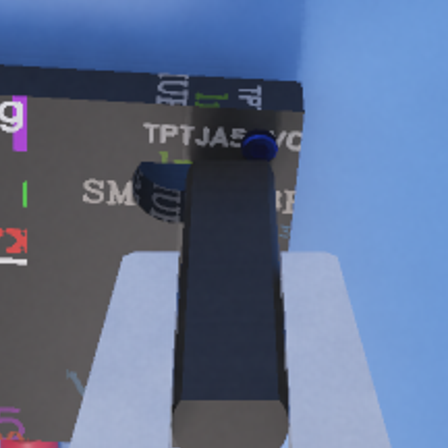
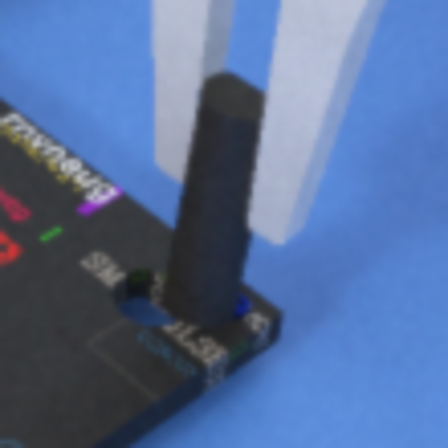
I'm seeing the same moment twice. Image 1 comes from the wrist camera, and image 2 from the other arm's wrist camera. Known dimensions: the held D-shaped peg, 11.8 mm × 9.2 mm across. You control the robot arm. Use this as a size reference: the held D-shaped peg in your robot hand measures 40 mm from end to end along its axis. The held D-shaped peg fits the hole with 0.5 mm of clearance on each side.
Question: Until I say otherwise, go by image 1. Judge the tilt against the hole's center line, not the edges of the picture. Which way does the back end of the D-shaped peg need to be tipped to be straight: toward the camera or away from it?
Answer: The back end needs to be tipped away from the camera.
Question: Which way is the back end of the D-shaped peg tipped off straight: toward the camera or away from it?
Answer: The back end is tipped toward the camera.
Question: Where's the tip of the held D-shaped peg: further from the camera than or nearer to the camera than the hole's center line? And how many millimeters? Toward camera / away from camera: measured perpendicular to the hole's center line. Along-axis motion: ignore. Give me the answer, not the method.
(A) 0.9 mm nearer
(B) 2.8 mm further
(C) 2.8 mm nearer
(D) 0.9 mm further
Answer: C
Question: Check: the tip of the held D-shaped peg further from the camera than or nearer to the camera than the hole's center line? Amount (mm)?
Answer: nearer, 2.8 mm
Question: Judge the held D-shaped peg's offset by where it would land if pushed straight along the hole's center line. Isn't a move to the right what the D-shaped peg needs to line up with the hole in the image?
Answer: No
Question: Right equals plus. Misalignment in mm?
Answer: 6.8 mm
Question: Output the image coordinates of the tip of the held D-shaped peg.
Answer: [230, 182]
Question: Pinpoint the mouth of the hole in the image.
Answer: [178, 186]
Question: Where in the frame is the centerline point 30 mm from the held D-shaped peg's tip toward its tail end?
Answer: [230, 351]
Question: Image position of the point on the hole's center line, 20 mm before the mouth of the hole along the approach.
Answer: [172, 300]
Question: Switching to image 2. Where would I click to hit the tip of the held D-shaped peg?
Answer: [198, 302]
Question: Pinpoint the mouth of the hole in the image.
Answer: [153, 296]
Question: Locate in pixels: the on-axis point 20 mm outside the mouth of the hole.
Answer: [164, 203]
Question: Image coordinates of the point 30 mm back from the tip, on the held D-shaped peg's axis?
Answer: [230, 149]
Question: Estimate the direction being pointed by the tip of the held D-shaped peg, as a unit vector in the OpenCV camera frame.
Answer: [-0.15, 0.78, 0.61]
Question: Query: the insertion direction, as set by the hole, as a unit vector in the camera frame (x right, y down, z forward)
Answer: [-0.10, 0.75, 0.66]
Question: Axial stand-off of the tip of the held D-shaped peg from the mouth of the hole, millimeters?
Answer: 2.1 mm
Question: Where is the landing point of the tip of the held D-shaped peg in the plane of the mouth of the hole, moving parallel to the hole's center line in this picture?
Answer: [197, 311]
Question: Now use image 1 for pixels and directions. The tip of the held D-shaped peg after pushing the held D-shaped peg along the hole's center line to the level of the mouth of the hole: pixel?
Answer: [230, 171]
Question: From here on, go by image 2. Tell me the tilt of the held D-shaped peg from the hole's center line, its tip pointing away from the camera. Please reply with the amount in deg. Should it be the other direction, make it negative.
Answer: -4
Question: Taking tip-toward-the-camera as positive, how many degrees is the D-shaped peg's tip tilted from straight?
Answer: 4 degrees
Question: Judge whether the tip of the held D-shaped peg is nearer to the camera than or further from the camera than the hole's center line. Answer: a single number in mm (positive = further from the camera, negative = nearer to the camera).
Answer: -2.0
